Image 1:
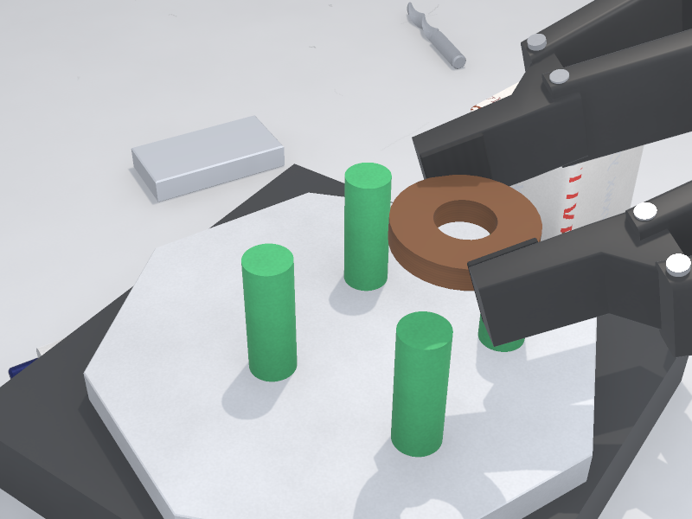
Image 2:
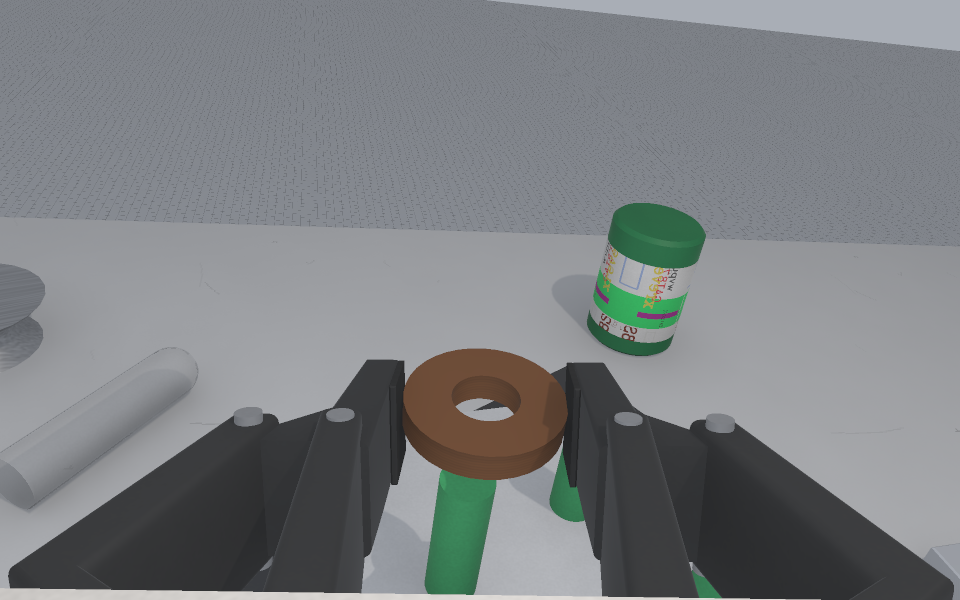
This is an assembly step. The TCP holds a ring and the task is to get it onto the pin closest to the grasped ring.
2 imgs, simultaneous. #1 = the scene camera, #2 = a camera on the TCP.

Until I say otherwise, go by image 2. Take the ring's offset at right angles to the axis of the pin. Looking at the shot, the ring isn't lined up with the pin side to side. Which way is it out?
Right

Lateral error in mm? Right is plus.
1 mm

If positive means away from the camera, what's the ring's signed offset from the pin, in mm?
-8 mm

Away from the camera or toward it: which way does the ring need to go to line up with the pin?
away

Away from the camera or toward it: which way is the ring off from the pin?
toward

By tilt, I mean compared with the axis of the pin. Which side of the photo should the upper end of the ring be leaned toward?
The right.

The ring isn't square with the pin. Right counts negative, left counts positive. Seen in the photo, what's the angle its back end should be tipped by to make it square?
-2°
